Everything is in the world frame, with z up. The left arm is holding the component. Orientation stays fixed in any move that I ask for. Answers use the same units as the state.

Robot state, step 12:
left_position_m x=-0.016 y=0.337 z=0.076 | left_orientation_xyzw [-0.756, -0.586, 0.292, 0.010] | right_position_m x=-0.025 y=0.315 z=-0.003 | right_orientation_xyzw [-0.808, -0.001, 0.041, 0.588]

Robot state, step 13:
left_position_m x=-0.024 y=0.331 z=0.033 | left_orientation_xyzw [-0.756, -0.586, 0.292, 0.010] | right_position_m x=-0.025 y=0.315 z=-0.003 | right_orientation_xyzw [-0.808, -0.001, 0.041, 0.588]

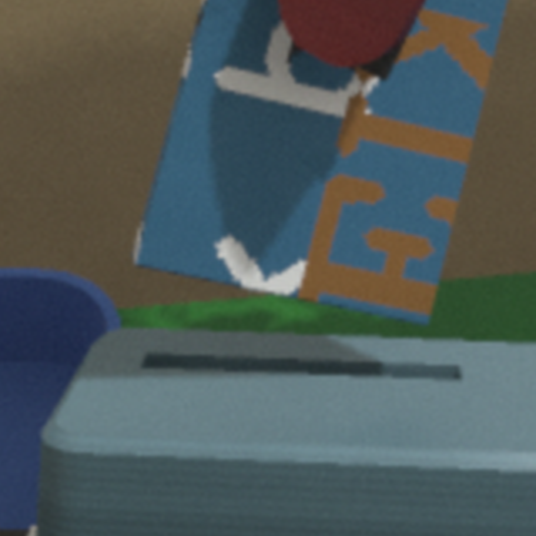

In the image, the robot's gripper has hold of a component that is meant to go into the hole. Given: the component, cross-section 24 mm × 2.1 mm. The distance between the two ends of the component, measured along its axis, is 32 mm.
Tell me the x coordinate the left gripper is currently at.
-0.024 m
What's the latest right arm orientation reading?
[-0.808, -0.001, 0.041, 0.588]
